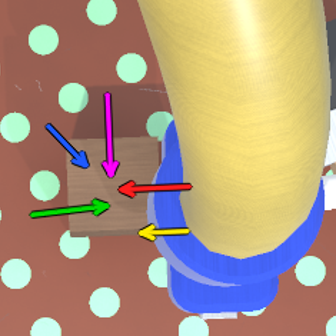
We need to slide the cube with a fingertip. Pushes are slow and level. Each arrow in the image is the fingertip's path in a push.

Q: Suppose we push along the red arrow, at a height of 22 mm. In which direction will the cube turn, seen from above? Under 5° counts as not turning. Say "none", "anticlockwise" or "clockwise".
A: none
